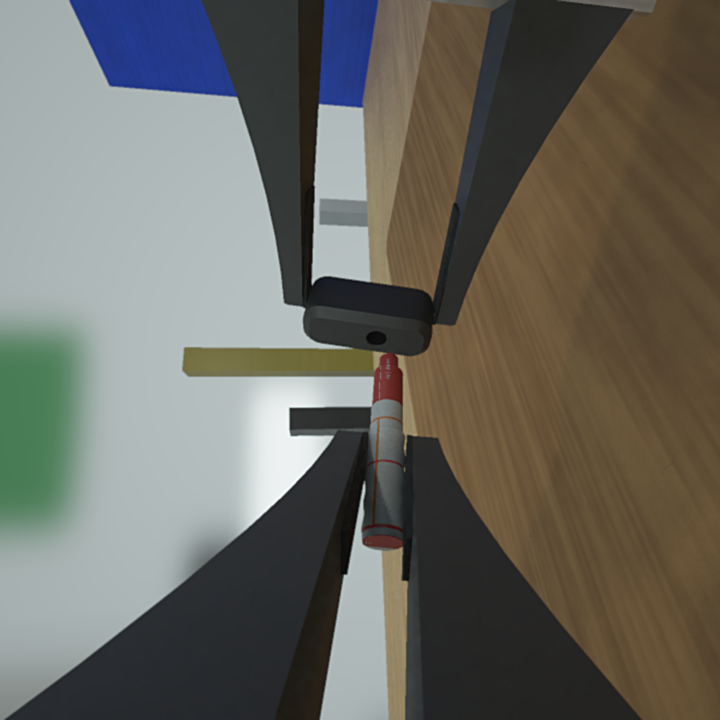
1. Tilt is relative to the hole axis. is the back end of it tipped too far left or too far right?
right
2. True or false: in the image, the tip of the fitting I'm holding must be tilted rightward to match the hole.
True
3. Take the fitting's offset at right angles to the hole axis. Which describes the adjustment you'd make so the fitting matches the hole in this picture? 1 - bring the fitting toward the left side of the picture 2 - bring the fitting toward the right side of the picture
1
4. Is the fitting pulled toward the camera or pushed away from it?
pulled
